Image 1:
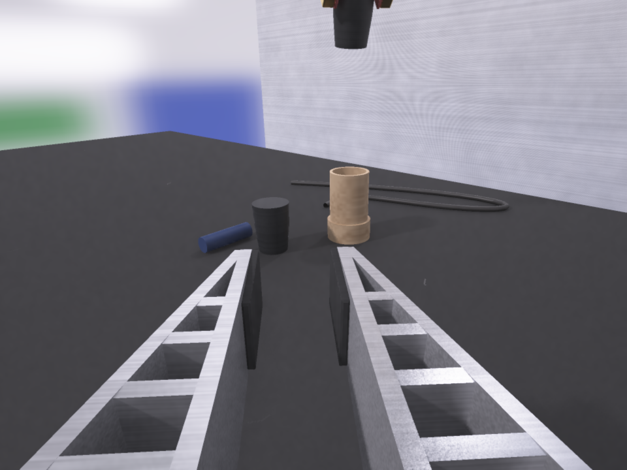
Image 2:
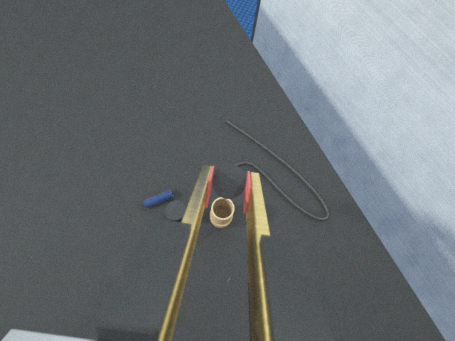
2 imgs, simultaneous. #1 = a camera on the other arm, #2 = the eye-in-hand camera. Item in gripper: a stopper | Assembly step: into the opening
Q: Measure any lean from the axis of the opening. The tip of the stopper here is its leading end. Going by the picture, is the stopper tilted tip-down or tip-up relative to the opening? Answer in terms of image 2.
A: tip-up

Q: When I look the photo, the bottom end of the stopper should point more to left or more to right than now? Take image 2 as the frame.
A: left
